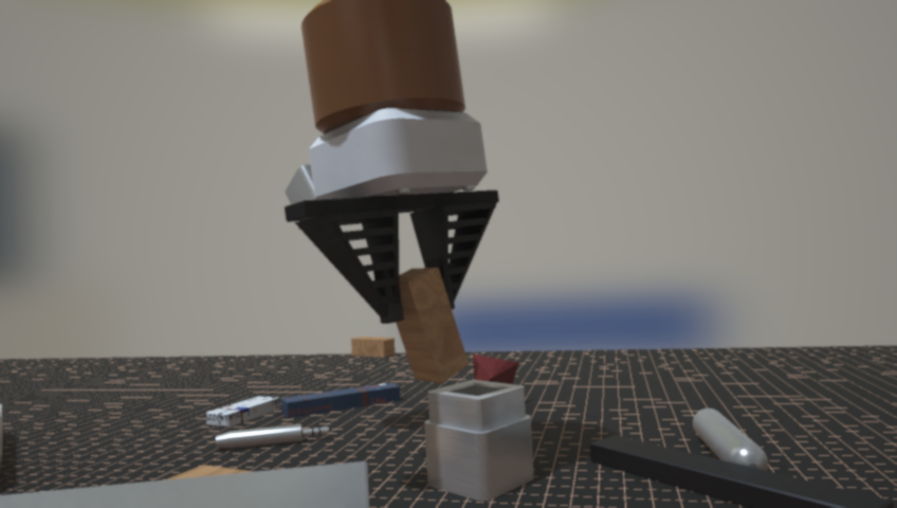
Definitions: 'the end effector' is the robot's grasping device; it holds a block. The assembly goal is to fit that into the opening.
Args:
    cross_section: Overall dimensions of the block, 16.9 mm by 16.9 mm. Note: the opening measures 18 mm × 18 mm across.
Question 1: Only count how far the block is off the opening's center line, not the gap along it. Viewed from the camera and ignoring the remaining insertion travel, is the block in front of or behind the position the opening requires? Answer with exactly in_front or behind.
behind

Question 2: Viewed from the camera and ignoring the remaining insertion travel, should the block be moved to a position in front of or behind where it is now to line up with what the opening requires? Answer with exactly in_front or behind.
in_front

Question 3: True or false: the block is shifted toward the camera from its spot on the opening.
False

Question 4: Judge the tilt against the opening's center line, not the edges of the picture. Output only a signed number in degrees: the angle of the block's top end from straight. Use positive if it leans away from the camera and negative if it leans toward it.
-13.4

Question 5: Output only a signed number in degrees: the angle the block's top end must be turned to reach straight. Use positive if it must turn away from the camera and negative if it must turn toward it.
13.4

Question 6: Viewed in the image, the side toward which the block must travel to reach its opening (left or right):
Right

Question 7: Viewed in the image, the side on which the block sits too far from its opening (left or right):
Left

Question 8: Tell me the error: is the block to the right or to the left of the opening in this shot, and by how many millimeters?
To the left, 14 millimeters

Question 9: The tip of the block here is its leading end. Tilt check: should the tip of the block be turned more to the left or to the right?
left
